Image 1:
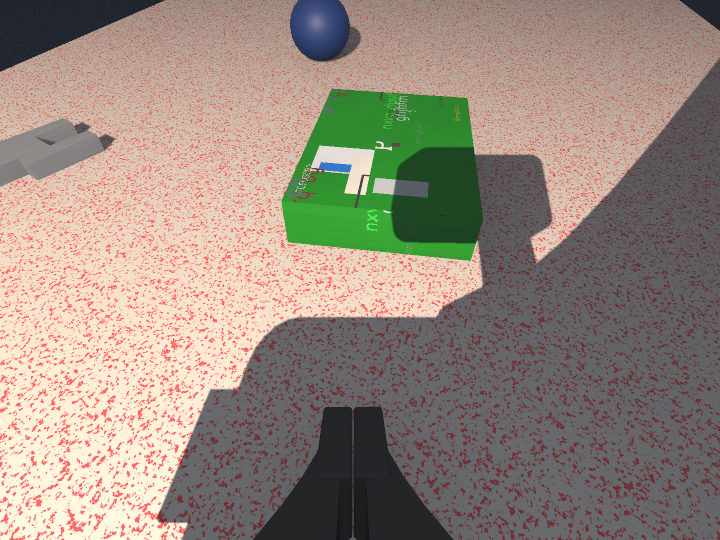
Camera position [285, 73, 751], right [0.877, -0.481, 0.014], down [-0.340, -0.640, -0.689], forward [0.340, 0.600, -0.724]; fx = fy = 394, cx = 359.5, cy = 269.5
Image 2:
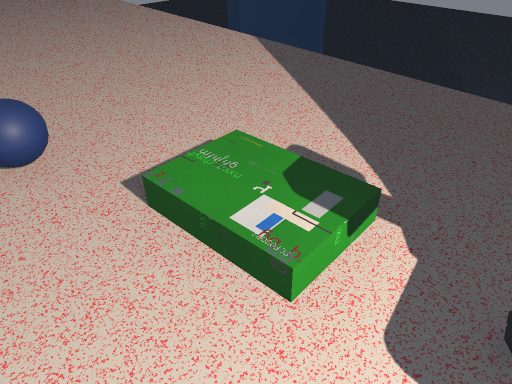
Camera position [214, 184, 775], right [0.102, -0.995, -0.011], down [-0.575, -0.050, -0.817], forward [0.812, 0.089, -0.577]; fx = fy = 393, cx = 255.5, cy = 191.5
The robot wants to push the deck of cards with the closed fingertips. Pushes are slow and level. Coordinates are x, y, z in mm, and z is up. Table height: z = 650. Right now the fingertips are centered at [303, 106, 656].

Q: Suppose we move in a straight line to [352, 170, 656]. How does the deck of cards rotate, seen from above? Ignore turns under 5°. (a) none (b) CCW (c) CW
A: a
